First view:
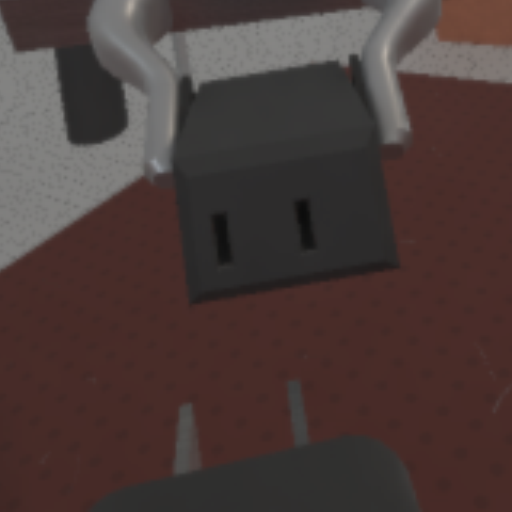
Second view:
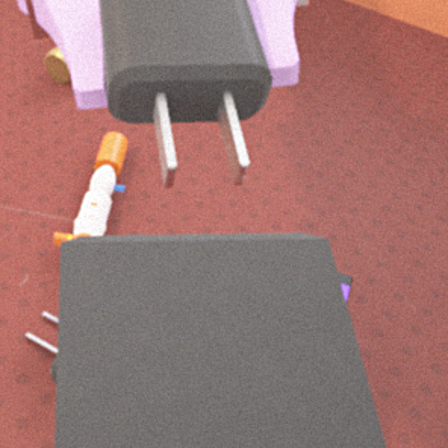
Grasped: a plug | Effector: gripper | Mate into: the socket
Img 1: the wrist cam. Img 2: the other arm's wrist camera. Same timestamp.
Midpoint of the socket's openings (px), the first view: (263, 233)
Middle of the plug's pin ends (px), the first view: (244, 421)
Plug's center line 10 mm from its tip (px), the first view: (246, 481)
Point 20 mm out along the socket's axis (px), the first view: (264, 296)
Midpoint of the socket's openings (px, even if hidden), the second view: (208, 269)
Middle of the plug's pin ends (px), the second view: (206, 177)
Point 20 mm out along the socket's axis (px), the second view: (192, 156)
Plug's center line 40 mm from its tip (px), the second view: (176, 29)
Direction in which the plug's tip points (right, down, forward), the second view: [0.08, 0.78, -0.62]
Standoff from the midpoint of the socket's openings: 23.8 mm
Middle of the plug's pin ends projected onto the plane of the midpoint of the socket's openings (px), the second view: (225, 303)
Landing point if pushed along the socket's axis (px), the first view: (247, 318)

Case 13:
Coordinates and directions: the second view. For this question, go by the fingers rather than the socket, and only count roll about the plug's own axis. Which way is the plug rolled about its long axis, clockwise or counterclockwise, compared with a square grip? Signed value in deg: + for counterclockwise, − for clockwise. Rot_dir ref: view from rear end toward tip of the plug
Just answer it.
10

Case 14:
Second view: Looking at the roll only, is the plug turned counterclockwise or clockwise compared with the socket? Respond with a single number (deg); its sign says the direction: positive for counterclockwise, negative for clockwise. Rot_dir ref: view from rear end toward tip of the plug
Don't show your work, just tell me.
1

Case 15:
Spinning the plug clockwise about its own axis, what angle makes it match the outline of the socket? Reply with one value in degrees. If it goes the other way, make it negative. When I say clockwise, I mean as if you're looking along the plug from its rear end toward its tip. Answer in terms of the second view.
1

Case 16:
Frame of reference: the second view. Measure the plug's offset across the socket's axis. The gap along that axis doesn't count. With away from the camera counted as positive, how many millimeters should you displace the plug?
-11.4 mm

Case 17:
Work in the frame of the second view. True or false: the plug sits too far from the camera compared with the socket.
True

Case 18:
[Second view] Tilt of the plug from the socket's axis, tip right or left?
Right

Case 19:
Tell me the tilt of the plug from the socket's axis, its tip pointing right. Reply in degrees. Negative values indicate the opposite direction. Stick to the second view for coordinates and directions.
3

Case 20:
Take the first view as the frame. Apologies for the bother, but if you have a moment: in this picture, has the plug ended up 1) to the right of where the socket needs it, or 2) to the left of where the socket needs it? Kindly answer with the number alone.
2

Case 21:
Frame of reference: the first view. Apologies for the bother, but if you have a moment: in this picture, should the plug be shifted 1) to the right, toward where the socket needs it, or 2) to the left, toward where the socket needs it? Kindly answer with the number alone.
1
